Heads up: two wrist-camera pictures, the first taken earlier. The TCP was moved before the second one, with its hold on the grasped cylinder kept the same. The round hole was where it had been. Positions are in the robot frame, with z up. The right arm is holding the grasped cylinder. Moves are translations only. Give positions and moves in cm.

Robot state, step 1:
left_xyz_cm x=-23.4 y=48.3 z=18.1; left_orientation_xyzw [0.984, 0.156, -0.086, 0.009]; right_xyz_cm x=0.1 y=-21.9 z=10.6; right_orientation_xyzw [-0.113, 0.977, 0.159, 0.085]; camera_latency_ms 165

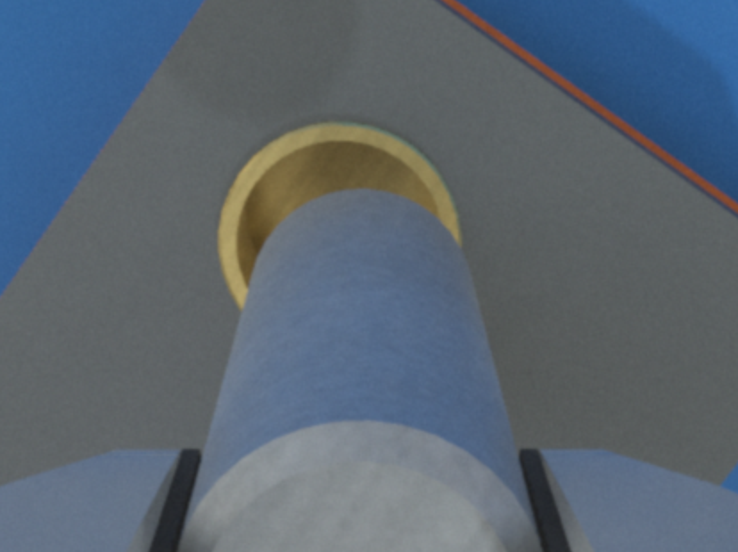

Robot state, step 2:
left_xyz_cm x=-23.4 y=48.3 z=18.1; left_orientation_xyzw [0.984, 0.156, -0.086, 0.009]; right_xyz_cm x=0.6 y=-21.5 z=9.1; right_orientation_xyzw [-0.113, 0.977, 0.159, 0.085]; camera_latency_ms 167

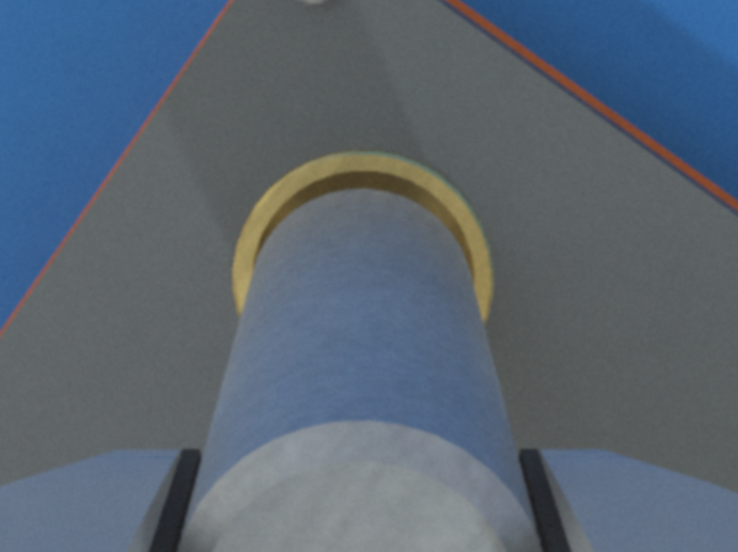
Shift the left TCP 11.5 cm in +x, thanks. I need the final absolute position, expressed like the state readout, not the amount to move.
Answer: x=-11.9 y=48.3 z=18.1

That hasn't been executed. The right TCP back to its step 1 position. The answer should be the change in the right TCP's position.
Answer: x=-0.5 y=-0.4 z=1.5

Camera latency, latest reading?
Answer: 167 ms
